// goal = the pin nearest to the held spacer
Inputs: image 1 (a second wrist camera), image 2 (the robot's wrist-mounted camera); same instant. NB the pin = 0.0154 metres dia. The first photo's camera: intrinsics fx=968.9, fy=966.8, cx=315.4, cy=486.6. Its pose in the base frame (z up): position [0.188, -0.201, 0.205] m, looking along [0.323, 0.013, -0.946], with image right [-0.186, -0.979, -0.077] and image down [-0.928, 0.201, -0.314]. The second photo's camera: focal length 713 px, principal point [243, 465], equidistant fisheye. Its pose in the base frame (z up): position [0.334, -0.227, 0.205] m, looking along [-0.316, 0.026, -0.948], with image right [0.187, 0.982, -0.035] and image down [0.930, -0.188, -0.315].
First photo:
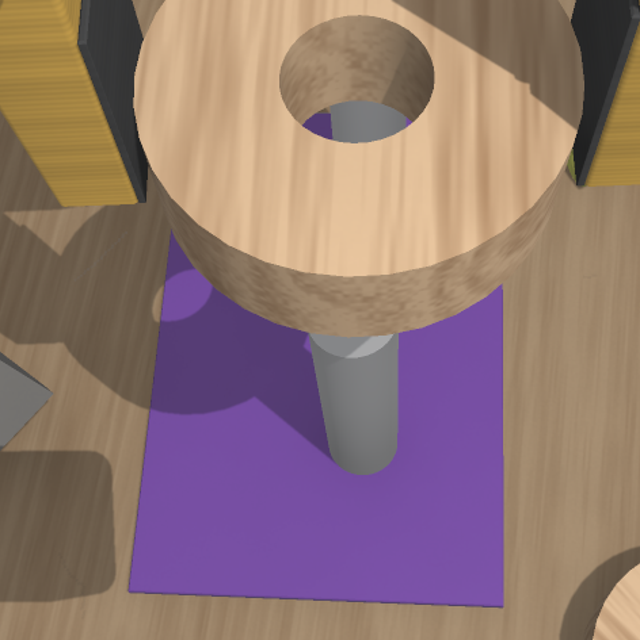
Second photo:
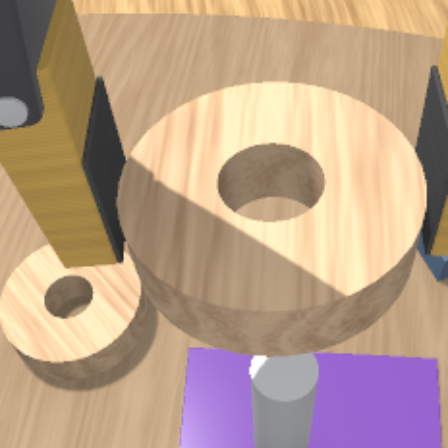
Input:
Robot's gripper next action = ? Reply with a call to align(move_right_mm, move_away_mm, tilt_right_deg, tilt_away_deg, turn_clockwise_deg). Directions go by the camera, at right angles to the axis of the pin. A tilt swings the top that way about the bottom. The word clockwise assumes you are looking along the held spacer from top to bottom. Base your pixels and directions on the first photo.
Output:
align(-2.3, 3.7, -2, 1, 0)
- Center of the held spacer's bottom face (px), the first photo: [357, 157]
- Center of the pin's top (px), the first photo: [352, 316]
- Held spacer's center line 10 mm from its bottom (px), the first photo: [356, 100]
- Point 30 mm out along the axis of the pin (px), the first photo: [343, 210]
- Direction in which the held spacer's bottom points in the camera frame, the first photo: [0.04, 0.30, 0.95]
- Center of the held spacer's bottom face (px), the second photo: [273, 233]
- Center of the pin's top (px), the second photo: [284, 370]
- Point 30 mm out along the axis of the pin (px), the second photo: [287, 299]
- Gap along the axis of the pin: 45.9 mm
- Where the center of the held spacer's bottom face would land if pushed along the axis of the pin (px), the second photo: [273, 356]
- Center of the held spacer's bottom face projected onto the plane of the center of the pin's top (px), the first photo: [367, 334]
